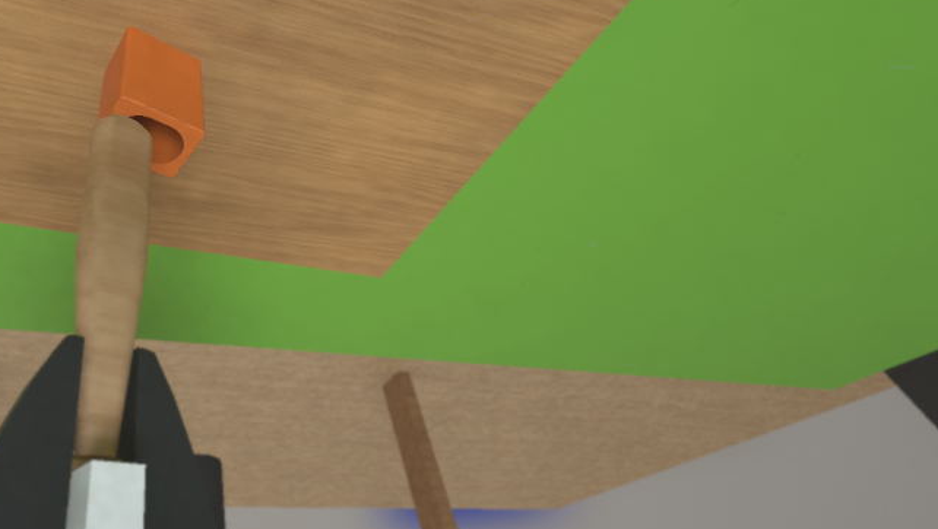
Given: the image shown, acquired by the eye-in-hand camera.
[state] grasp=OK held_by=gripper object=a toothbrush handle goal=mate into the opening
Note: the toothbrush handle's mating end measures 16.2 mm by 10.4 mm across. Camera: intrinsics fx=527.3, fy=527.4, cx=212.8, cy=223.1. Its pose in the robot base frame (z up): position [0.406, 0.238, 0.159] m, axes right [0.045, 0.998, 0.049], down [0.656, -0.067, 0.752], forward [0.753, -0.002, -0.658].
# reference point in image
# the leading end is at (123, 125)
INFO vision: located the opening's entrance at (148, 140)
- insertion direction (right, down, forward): [-0.05, -0.75, 0.66]

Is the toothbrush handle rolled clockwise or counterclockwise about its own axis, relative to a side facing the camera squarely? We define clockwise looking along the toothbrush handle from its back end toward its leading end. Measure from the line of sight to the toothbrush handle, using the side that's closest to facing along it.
clockwise

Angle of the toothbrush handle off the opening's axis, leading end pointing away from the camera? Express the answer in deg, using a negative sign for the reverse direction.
-5

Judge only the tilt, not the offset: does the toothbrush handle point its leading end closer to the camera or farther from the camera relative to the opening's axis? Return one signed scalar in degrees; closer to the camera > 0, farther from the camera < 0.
5
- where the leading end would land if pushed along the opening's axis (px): (125, 111)
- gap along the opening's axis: 6 mm
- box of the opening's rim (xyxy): [113, 115, 183, 163]

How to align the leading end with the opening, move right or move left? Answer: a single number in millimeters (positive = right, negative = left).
7

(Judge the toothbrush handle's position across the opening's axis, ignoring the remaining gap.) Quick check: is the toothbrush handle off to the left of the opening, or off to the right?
It's off to the left.

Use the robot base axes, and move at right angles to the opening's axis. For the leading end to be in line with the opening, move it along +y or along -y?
+y

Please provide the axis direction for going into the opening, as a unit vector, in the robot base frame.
[0.00, 0.00, -1.00]

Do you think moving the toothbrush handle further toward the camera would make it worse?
Yes

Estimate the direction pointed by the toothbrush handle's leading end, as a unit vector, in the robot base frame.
[-0.08, 0.01, -1.00]
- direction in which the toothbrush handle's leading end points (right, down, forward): [-0.04, -0.80, 0.60]
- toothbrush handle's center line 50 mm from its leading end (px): (109, 286)

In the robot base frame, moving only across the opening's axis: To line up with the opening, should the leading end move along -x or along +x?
+x

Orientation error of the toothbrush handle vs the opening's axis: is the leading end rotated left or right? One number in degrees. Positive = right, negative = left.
0

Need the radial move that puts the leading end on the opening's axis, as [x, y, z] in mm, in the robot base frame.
[11.0, 5.2, 0.0]
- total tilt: 5°
